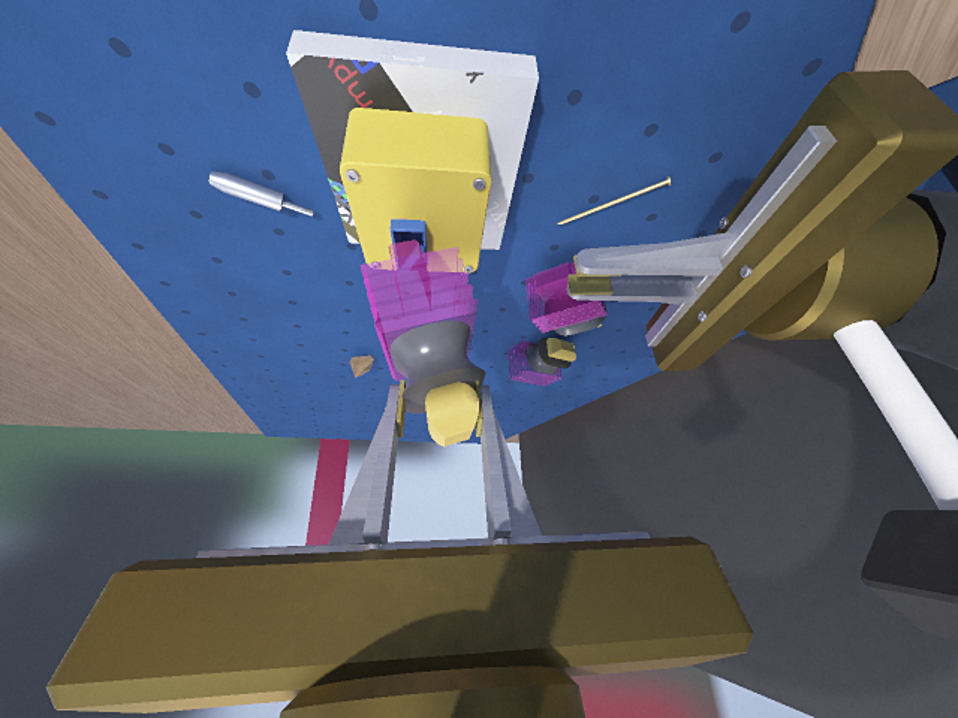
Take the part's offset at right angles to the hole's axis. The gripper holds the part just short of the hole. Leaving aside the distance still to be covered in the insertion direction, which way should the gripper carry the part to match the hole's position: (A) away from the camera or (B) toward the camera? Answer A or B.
A
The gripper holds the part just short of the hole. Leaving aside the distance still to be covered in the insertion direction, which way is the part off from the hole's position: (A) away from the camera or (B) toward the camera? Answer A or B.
B
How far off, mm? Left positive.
2.4 mm
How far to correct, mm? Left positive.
-2.4 mm
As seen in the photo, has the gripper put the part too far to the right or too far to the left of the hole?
It has put it too far to the left.
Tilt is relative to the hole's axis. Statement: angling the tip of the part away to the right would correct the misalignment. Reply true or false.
true
